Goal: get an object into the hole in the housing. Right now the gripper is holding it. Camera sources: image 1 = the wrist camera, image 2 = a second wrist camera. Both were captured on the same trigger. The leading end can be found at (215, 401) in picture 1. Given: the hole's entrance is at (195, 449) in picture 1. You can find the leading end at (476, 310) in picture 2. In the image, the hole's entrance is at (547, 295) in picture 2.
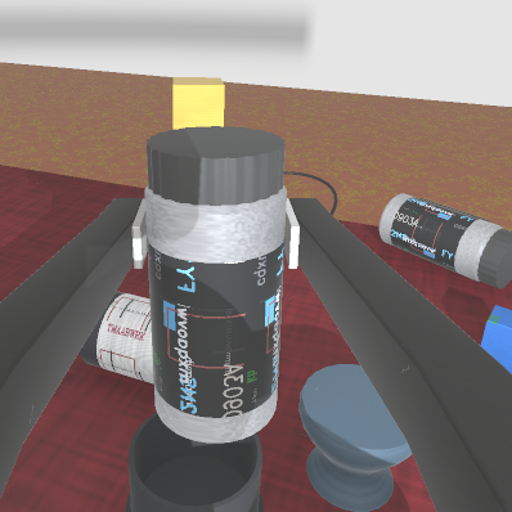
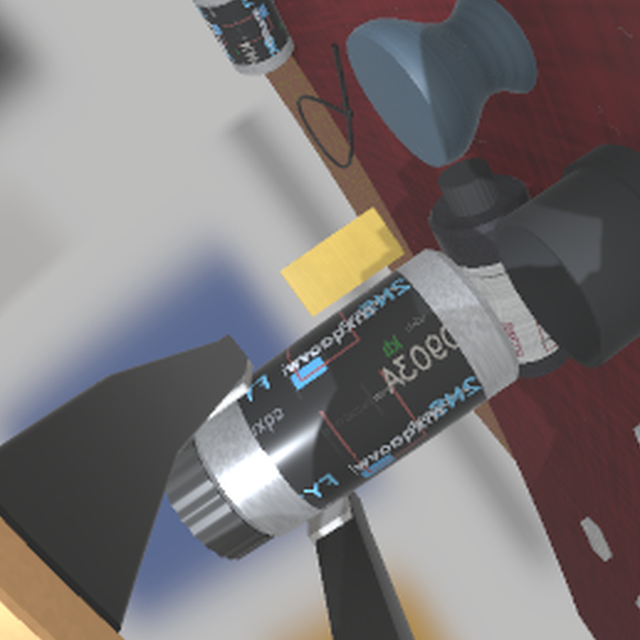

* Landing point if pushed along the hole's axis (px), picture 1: (214, 442)
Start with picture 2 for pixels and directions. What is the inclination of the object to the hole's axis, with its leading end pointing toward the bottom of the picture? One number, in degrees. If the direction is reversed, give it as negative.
0
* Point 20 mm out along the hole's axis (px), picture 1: (196, 402)
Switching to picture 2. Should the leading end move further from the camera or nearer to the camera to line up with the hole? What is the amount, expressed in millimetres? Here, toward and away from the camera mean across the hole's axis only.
Nearer, 0.8 mm
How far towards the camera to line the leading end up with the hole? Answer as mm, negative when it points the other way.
0.8
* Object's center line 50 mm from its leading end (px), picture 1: (215, 264)
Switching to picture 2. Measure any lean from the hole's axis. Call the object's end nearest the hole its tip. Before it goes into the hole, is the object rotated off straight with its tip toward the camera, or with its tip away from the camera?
It's rotated with its tip toward the camera.
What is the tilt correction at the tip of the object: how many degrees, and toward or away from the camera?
3° away from the camera
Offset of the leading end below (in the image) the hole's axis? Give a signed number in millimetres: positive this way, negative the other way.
-7.0
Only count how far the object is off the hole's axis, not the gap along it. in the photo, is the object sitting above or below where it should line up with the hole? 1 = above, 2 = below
1
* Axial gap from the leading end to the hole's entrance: 17.7 mm
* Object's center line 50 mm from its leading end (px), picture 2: (315, 423)
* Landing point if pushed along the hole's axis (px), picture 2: (530, 272)
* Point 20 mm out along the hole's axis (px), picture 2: (486, 338)
